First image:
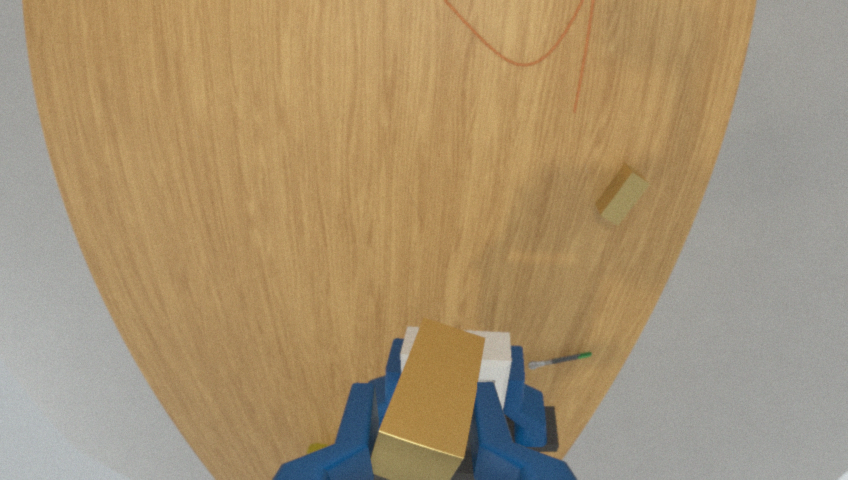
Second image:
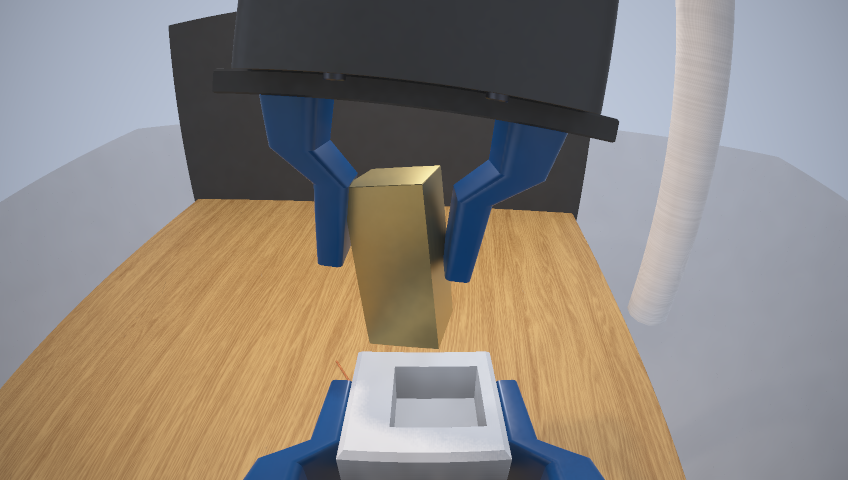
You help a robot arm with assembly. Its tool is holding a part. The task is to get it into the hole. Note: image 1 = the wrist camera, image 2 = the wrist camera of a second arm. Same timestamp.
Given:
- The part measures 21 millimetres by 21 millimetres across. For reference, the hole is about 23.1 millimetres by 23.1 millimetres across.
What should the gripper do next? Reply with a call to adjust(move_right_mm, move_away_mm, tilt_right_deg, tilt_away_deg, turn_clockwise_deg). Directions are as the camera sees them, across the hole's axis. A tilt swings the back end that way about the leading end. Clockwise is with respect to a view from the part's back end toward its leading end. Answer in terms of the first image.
adjust(7.5, 27.1, 6, 1, -14)

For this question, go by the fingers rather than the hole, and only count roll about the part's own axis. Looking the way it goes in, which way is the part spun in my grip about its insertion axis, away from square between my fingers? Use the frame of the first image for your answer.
Clockwise

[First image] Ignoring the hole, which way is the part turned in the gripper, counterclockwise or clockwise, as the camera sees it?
It's turned clockwise in the gripper.
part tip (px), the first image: (445, 350)
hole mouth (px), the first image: (462, 399)
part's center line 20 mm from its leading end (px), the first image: (433, 392)
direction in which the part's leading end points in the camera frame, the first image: [0.22, -0.42, 0.88]
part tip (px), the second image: (413, 326)
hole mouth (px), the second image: (437, 394)
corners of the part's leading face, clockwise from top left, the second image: (391, 307), (452, 310), (438, 349), (369, 343)
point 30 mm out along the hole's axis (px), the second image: (439, 294)
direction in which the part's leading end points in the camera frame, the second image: [0.10, 0.93, 0.36]
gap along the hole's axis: 3 mm
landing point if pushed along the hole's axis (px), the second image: (413, 334)
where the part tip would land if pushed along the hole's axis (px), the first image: (446, 344)
